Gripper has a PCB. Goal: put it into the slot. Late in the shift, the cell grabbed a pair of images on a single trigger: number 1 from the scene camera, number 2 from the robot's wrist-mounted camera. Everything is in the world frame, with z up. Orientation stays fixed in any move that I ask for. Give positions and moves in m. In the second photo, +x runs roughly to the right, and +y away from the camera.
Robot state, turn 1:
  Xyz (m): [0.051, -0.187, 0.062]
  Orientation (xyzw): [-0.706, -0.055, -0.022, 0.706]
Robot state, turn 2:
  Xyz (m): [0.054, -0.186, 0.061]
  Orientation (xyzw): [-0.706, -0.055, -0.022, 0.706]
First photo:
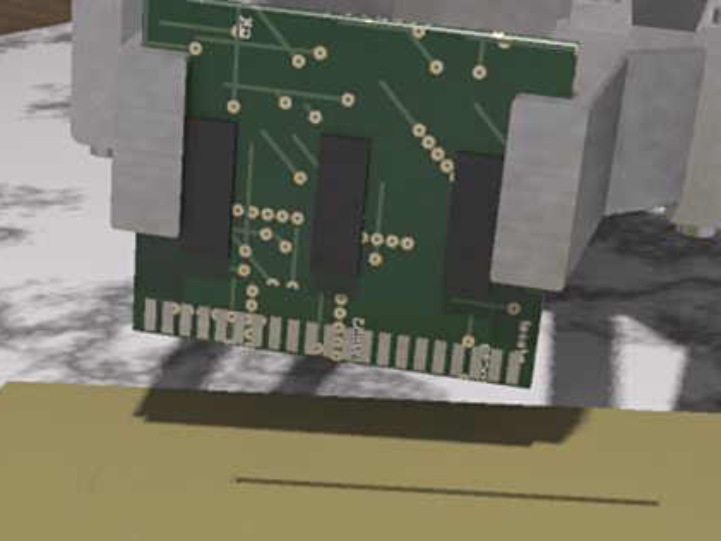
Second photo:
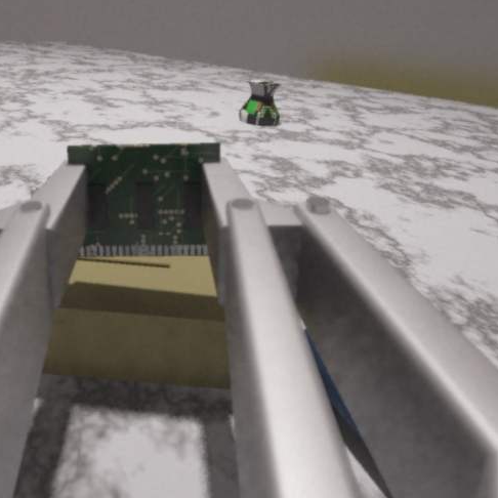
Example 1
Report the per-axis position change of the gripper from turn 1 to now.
[0.003, 0.001, -0.001]

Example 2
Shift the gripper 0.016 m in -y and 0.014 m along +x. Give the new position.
[0.068, -0.202, 0.061]

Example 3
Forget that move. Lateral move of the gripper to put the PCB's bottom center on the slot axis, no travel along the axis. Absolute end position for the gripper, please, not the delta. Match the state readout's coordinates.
[0.040, -0.176, 0.061]
